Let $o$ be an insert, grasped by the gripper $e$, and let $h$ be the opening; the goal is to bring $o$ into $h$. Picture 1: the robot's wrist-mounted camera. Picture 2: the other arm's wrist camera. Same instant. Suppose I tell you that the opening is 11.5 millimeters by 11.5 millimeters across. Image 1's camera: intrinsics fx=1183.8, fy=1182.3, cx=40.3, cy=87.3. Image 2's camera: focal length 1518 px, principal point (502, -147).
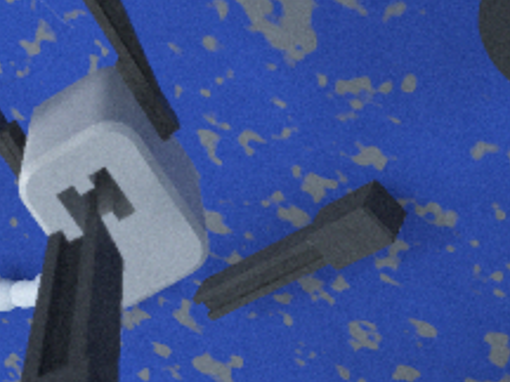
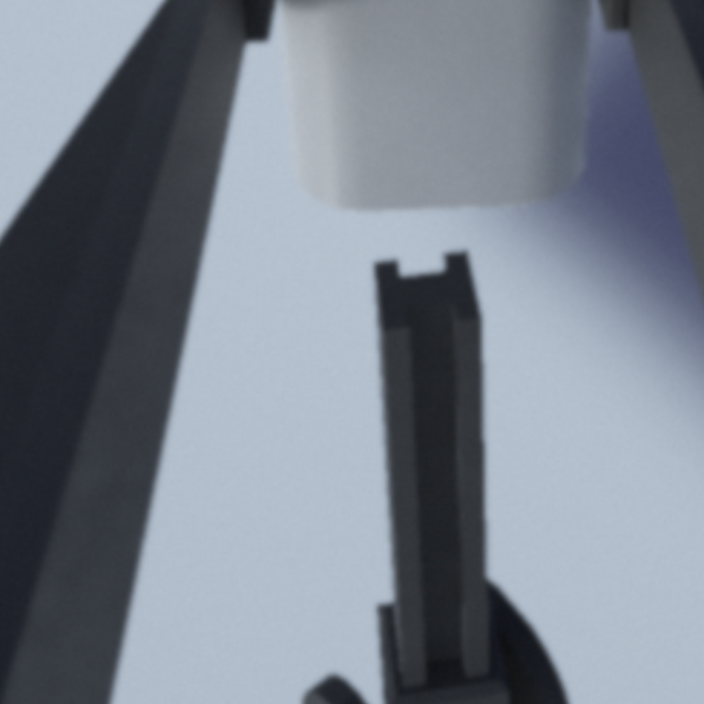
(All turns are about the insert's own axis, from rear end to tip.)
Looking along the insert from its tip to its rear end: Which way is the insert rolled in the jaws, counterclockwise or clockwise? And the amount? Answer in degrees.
29.2° clockwise
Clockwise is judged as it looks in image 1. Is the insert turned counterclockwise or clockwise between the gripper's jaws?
counterclockwise
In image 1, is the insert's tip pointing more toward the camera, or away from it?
away
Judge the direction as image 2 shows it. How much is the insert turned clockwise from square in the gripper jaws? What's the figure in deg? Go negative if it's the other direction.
29.2
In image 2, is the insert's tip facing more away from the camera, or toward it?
toward
